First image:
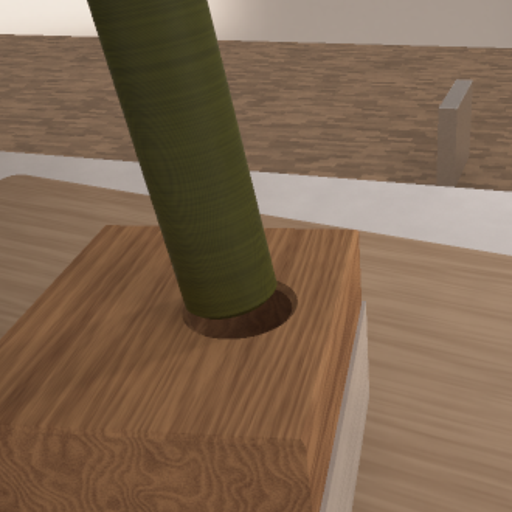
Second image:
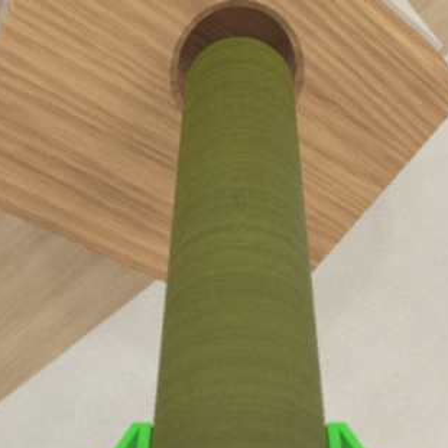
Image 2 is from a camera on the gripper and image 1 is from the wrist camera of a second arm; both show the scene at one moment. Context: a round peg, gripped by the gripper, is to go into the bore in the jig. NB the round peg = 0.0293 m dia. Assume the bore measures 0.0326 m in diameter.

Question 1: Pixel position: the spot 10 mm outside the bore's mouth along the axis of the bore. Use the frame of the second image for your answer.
(241, 94)
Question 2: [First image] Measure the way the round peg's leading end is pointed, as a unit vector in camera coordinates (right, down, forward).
[0.16, 0.87, 0.47]
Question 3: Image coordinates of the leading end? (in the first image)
(232, 298)
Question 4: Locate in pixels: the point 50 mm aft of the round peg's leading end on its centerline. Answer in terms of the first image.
(189, 145)
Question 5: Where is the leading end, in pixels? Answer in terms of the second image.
(239, 92)
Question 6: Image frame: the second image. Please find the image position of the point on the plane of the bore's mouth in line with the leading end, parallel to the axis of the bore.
(237, 86)
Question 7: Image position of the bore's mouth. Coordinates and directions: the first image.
(240, 306)
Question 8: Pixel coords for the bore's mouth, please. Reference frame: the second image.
(237, 78)
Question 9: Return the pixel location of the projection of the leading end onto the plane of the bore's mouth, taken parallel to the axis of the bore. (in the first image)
(234, 307)
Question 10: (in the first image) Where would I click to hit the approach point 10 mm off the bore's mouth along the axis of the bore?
(236, 279)
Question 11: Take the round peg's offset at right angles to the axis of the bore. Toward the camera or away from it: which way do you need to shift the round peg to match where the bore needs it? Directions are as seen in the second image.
Toward
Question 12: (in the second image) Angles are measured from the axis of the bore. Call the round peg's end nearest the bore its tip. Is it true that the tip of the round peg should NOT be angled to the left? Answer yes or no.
no
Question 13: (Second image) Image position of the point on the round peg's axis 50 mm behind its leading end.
(239, 210)
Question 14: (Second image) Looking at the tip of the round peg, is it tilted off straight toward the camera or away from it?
Toward
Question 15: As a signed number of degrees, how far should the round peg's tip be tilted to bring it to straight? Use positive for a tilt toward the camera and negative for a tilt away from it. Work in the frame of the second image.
-3°
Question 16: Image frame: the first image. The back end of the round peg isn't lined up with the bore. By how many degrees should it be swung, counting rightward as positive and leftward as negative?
+6°
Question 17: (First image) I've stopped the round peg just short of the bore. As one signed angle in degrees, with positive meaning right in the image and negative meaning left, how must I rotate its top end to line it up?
6°
